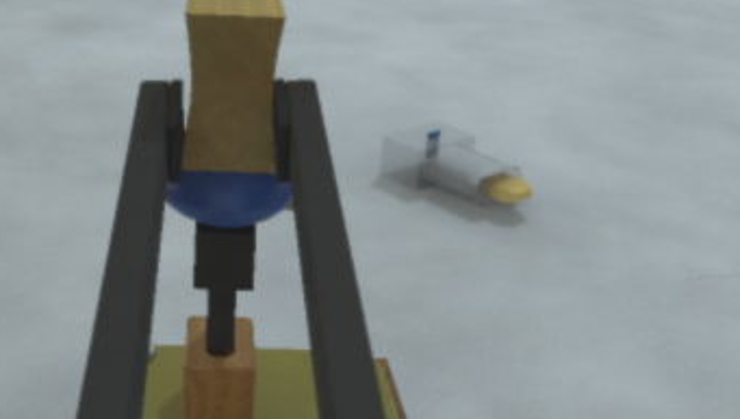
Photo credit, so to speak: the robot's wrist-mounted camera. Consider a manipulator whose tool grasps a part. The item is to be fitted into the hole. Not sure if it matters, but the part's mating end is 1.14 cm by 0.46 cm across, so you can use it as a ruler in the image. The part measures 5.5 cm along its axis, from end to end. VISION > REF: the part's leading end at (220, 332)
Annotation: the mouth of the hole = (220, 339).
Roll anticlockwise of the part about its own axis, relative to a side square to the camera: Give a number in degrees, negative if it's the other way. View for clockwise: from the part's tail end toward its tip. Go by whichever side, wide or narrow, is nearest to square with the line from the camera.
+1
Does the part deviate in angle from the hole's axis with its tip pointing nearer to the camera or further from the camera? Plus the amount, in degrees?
4° further
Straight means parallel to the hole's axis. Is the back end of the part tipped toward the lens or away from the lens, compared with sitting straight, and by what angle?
Toward the lens, 4°
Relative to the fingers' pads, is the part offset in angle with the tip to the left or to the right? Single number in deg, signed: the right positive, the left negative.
-3
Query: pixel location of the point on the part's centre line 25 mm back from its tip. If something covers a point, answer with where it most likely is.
(226, 189)
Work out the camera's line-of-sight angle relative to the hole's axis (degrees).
63
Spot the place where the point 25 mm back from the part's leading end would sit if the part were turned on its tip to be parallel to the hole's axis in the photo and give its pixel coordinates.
(225, 185)
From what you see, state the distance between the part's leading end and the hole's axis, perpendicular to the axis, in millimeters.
0
